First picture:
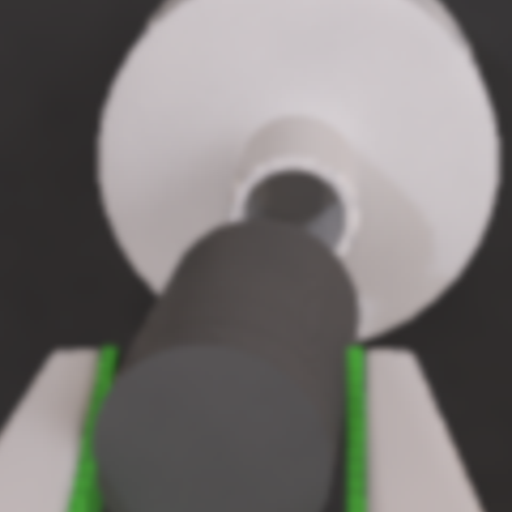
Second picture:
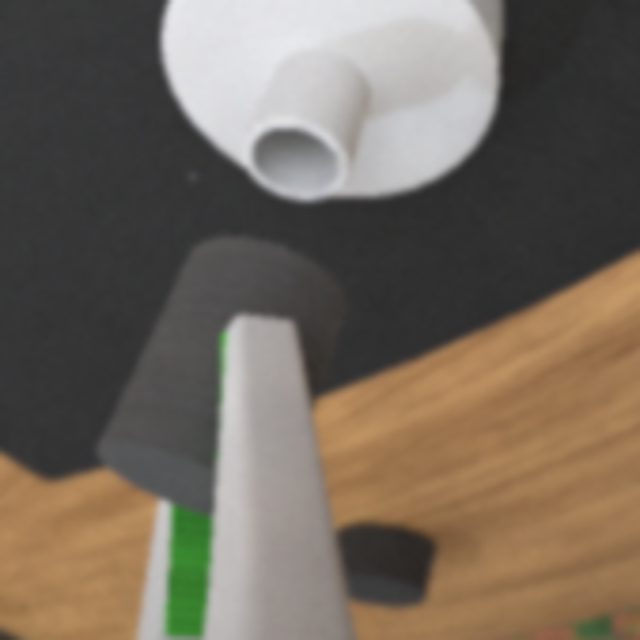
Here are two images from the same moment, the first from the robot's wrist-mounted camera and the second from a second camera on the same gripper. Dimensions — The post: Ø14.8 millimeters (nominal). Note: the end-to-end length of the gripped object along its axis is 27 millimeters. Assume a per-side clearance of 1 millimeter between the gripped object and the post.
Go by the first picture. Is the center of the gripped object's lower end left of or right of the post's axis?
left
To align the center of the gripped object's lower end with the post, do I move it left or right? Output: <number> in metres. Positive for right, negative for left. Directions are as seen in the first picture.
0.002
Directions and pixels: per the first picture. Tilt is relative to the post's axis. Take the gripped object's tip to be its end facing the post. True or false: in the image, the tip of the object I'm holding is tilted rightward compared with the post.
True
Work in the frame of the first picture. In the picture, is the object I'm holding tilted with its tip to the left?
No
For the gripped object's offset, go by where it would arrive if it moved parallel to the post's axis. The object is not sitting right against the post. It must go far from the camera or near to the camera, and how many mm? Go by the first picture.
Near to the camera, by 2 mm.
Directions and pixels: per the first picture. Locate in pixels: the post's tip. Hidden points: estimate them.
[293, 219]
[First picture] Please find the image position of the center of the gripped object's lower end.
[262, 310]
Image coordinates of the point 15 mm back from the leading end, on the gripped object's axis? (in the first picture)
[236, 385]
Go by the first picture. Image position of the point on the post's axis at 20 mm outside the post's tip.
[286, 298]
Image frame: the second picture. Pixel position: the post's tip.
[295, 161]
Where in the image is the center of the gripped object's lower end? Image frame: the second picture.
[266, 284]
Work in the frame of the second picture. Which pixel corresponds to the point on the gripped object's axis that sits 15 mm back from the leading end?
[224, 392]
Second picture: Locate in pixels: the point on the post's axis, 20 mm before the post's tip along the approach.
[252, 277]
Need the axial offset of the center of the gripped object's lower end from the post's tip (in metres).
0.019
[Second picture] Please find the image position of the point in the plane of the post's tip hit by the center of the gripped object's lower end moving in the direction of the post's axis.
[303, 178]
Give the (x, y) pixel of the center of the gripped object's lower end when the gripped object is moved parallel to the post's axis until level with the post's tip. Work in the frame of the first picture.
[272, 236]
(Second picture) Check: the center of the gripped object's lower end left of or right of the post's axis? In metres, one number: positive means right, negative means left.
0.002
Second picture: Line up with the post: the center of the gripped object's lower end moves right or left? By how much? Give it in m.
0.002 m left
